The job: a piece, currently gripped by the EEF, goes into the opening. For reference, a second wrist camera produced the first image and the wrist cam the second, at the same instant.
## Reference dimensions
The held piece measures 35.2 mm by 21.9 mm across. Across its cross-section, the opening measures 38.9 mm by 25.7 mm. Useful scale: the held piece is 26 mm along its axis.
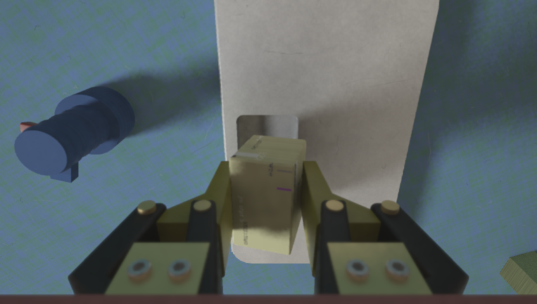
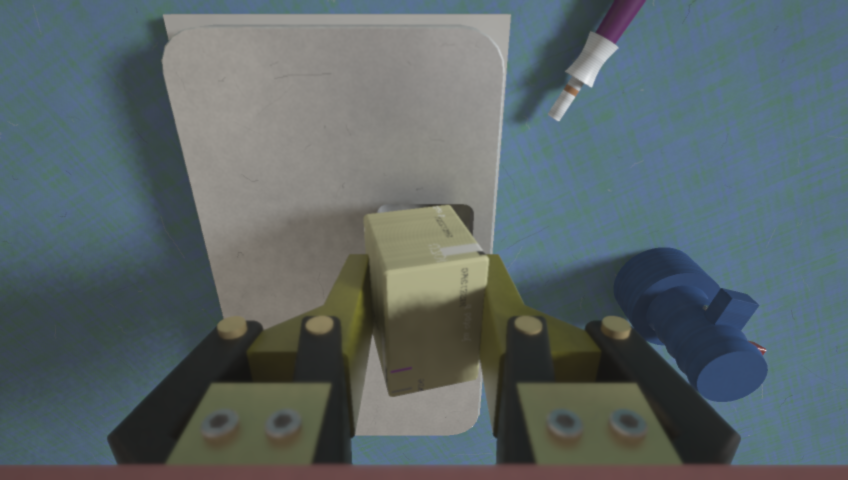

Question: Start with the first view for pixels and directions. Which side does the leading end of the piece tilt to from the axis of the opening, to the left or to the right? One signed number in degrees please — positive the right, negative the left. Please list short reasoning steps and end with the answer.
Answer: Leading end at (278, 176)
20 mm back along its center line: (265, 200)
If it were straight, that would be at (279, 204)
The difference has a component of 14.7 px to the left
At about 2.81 px/mm, that's 14.7 / 2.81 = 5.2 mm
Its rear end leans asin(5.2 / 20) = 15° that way, so its leading end points to the right
Answer: 15
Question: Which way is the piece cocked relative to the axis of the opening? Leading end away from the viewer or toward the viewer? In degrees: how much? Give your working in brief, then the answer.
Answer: Leading end at (278, 176)
20 mm back along its center line: (265, 200)
If it were straight, that would be at (279, 204)
The difference has a component of 2.8 px toward the viewer
At about 2.35 px/mm, that's 2.8 / 2.35 = 1.2 mm
Its rear end leans asin(1.2 / 20) = 3° that way, so its leading end points away from the viewer
Answer: away, 3 degrees
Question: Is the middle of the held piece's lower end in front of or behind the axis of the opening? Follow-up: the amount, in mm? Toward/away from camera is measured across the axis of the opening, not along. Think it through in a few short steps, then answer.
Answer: The first view: leading end at (278, 176), opening at (267, 157)
The second view: leading end at (408, 268), opening at (425, 268)
Let g be the gap along the axis, d the offset away from the first view's camera, and s the offset to the right in the first view
s ≈ 4.4 mm
In the first view it looks 7.8 mm out along the axis: 0.44 g + 0.9 d - 0.04 s = 7.8
In the second view it looks 0.2 mm out along the axis: 0.51 g - 0.86 d + 0.02 s = 0.2
Solving: g = 8.3 mm, d = 4.8 mm
Answer: behind, 4.8 mm
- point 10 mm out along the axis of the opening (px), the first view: (267, 168)
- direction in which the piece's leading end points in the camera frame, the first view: [0.26, -0.36, 0.90]
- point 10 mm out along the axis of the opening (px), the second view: (425, 287)
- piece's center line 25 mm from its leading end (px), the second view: (435, 331)
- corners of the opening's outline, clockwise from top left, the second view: (376, 204), (474, 204), (468, 323), (382, 323)
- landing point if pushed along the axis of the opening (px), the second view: (409, 253)
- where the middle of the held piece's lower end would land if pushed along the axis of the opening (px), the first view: (277, 167)
